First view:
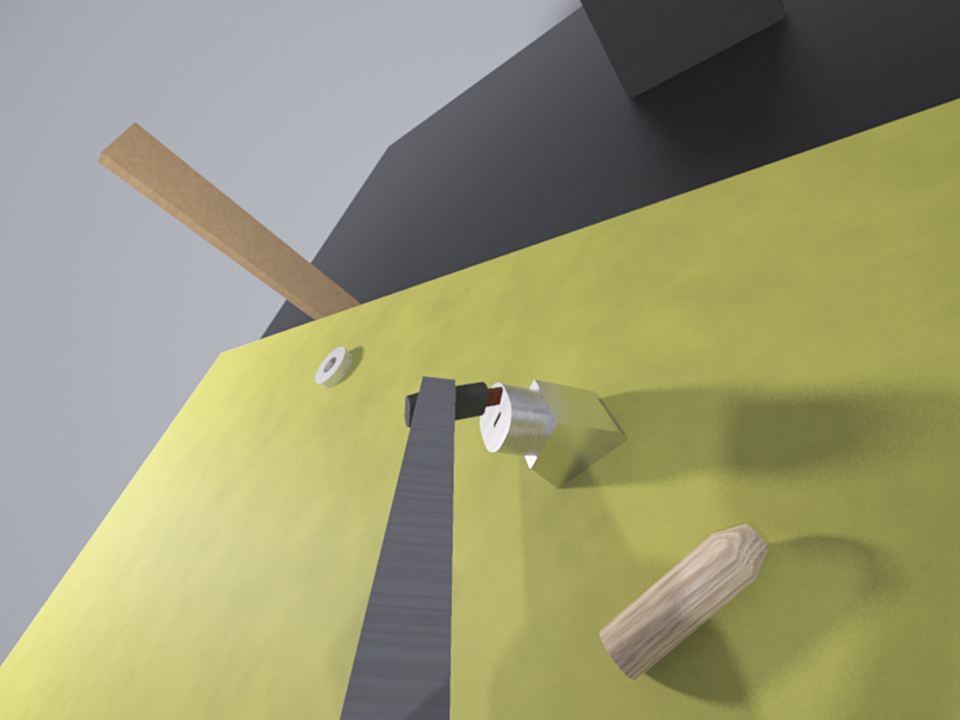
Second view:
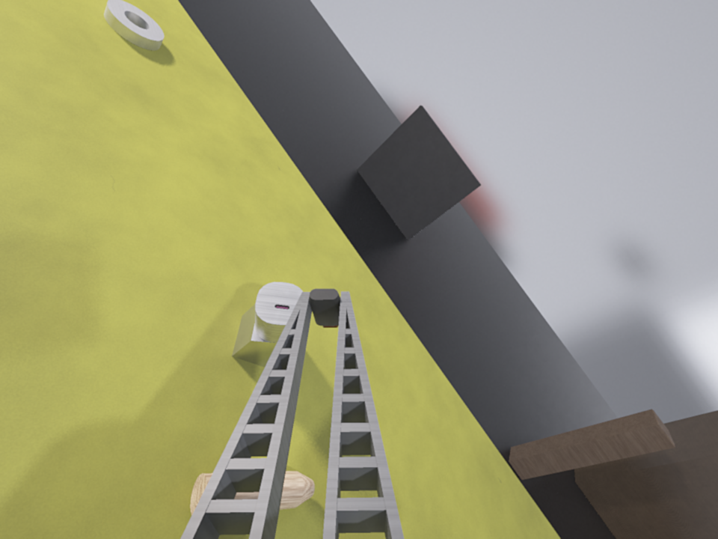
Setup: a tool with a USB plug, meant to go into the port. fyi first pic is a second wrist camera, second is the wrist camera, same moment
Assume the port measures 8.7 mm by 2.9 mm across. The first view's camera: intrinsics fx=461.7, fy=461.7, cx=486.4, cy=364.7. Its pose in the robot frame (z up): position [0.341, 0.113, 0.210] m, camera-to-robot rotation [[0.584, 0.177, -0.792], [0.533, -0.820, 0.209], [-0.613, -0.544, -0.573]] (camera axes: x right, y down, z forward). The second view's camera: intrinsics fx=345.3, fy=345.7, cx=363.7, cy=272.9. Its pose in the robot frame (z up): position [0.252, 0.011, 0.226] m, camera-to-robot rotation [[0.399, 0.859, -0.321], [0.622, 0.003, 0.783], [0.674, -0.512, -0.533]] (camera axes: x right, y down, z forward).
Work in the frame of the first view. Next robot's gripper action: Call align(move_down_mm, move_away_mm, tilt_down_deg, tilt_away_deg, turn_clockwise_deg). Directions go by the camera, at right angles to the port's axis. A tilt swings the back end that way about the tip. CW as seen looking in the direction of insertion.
align(9.6, 31.7, -18, 1, 0)
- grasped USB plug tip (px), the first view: x=500, y=395
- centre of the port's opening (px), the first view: x=497, y=419
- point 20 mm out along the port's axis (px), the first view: x=455, y=413
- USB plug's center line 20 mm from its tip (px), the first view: x=450, y=404
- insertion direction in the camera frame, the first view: [0.90, 0.18, 0.40]
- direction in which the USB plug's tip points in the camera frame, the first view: [0.90, -0.12, 0.42]
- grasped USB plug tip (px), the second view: x=330, y=325
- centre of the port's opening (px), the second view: x=282, y=306
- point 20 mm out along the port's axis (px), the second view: x=284, y=284
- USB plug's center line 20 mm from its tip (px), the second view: x=327, y=309
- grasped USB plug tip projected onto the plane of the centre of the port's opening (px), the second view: x=325, y=341
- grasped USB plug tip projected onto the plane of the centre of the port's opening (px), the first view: x=536, y=401
